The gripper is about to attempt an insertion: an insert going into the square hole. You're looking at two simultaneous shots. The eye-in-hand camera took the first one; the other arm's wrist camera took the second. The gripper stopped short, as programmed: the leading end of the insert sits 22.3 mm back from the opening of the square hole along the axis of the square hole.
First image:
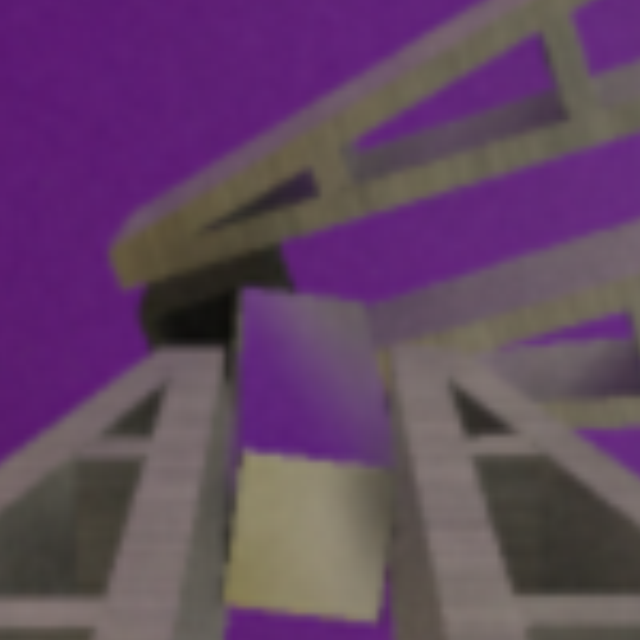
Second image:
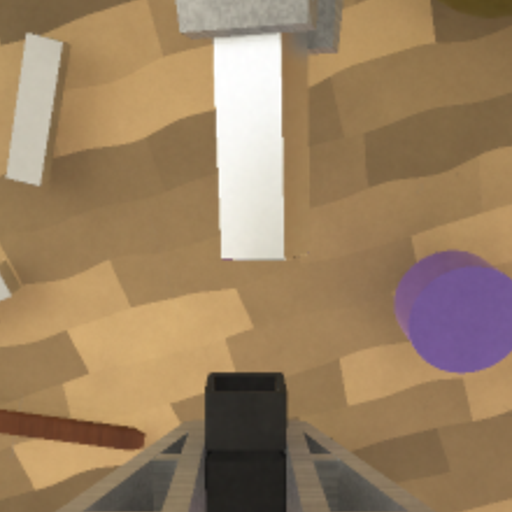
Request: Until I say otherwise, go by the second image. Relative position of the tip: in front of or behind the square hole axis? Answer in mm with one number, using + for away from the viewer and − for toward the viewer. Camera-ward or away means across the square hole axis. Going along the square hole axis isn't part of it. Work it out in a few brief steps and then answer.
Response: The second image: tip at (266, 256), square hole at (245, 382)
The first image: tip at (294, 352), square hole at (223, 350)
Let g be the gap along the axis, d the offset away from the second image's camera, and s the offset to the right in the second image
s ≈ 3.4 mm
In the second image it looks 19.3 mm out along the axis: 0.97 g + 0.26 d = 19.3
In the first image it looks 6.0 mm across the axis (right is positive): -0.89 d - 0.45 s = 6.0
Solving: g = 22.2 mm, d = -8.5 mm
Final answer: -8.5
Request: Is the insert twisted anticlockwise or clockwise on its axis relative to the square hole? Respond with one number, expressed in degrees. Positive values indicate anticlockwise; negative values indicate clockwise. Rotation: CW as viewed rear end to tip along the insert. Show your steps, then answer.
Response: Across its tip, its midline runs from (237, 256) to (297, 257)
Matched to the square hole, that would run from (233, 257) to (300, 255)
So it's rolled about 26° clockwise
Final answer: -26
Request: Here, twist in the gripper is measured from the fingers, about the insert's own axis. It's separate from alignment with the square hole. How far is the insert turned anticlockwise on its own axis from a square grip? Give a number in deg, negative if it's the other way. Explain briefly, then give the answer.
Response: Across its tip, its midline runs from (237, 256) to (297, 257)
Square in the fingers, that would run from (235, 256) to (299, 256)
So it's rolled about 8° clockwise
Final answer: -8
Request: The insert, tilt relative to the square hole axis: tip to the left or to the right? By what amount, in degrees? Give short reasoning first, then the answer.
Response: Tip at (266, 256)
30 mm back along its center line: (261, 50)
If it were straight, that would be at (268, 51)
The difference has a component of 6.3 px to the left
At about 6.85 px/mm, that's 6.3 / 6.85 = 0.9 mm
Its rear end leans asin(0.9 / 30) = 2° that way, so its tip points to the right
Final answer: 2° right
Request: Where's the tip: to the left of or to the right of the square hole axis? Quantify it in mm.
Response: 3.4 mm right
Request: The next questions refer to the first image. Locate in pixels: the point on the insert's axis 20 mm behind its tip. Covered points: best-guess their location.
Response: (301, 428)
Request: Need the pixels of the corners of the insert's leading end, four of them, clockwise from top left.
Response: (242, 286), (363, 301), (346, 417), (226, 403)
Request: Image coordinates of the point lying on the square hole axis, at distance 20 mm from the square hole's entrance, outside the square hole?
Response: (213, 410)
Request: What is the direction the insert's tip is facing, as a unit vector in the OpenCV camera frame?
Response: [-0.02, -0.17, 0.99]
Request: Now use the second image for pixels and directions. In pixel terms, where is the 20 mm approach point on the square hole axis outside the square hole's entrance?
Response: (245, 266)
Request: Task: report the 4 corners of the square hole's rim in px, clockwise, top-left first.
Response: (216, 374), (275, 374), (278, 390), (213, 390)
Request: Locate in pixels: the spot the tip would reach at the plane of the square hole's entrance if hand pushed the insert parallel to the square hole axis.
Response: (266, 396)
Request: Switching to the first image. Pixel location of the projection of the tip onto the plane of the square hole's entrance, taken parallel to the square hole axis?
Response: (295, 292)
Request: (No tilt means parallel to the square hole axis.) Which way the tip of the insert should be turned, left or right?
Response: It should be turned to the right.
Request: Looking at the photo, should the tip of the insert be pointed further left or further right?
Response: It should be pointed further right.
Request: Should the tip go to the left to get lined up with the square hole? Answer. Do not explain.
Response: Yes
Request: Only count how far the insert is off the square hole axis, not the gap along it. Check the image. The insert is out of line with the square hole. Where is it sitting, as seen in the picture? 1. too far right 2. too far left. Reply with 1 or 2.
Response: 1
